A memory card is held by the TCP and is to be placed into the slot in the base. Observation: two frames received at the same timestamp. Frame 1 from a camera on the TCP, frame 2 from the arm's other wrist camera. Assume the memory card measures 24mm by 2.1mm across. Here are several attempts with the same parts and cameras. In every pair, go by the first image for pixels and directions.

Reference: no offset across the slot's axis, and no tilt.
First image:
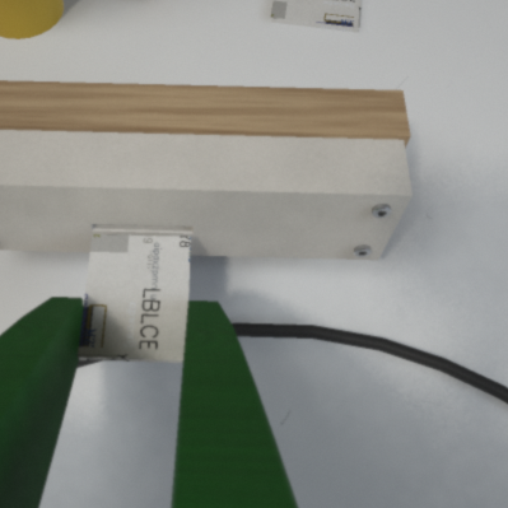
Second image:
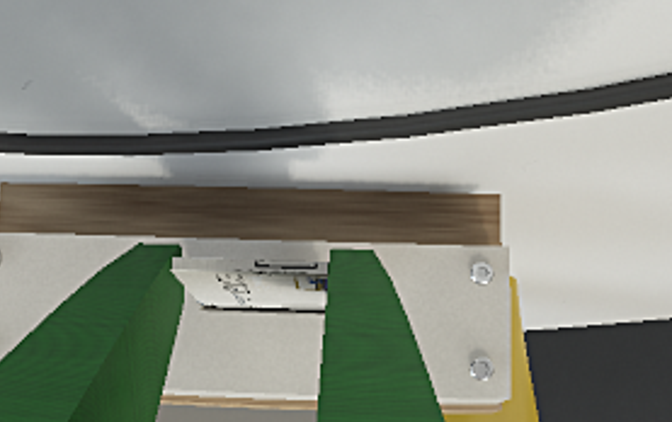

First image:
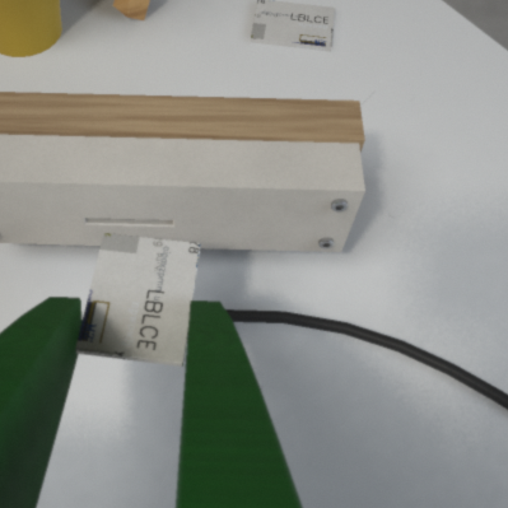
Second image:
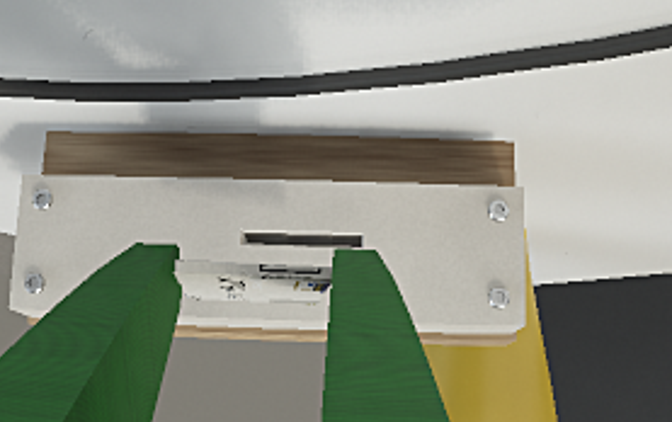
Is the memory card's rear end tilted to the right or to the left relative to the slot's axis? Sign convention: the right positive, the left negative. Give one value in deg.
-6
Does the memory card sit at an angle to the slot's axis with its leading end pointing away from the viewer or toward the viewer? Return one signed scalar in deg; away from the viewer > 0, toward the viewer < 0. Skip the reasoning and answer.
1
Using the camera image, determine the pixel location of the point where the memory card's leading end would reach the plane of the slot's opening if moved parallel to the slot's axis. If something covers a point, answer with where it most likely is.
(155, 191)

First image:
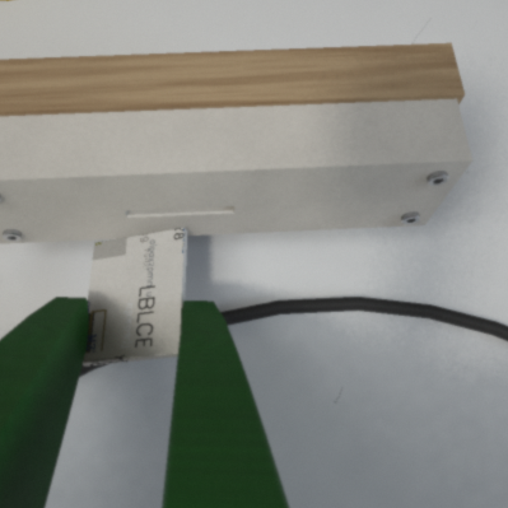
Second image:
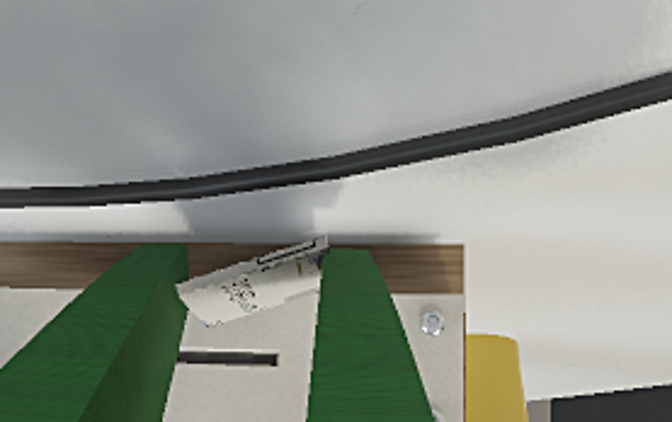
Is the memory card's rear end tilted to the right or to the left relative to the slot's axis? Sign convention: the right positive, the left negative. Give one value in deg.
-5
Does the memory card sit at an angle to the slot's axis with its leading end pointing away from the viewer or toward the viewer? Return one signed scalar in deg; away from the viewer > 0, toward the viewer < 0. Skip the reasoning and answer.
5
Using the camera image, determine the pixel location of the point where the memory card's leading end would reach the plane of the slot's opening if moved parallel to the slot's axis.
(140, 234)
